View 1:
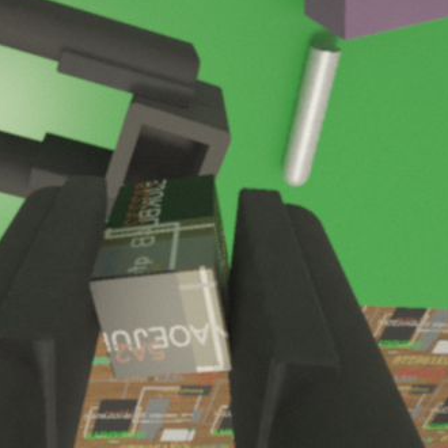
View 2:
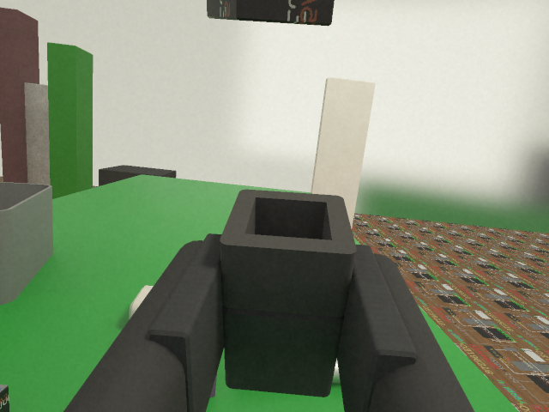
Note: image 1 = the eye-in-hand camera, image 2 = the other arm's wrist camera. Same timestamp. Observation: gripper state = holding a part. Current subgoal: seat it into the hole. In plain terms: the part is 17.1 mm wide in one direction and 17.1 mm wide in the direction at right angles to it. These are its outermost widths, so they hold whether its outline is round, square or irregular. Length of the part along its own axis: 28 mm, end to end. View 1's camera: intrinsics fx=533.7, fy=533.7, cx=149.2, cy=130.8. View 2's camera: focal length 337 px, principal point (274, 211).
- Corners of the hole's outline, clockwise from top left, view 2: (255, 197), (326, 202), (331, 240), (244, 233)
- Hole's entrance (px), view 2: (289, 216)
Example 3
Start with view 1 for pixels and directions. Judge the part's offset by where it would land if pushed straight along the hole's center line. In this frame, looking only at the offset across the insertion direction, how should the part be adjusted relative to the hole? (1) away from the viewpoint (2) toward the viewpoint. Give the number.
1
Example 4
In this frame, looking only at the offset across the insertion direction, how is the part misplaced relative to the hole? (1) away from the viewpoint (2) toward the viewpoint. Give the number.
2
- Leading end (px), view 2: (265, 21)
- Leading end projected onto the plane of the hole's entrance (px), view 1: (180, 144)
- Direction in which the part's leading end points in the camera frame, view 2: [-0.06, 0.87, 0.49]
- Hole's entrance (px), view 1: (165, 165)
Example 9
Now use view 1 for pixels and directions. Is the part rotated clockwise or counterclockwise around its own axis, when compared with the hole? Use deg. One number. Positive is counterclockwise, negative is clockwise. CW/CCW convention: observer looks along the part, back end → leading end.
29
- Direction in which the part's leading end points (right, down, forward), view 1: [0.11, -0.35, 0.93]
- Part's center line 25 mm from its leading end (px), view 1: (163, 310)
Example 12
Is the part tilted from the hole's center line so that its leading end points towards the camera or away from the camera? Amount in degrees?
Towards, 1°
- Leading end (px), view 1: (175, 220)
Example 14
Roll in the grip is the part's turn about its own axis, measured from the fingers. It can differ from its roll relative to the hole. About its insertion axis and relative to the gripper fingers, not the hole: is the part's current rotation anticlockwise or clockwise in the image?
anticlockwise
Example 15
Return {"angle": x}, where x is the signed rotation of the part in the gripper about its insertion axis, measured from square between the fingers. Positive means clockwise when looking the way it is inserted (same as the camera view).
{"angle": -14}
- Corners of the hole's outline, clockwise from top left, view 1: (142, 123), (210, 145), (187, 205), (122, 184)
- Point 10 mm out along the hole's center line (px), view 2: (292, 175)
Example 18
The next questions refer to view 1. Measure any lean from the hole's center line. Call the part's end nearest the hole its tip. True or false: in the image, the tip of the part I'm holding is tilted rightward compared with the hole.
True
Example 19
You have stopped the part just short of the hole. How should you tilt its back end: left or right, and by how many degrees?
Right, 2°
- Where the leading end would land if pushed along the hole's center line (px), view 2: (260, 210)
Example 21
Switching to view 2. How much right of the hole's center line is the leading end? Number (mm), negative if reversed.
-6.7
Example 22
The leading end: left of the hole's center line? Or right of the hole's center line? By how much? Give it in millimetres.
Left, 6.7 mm
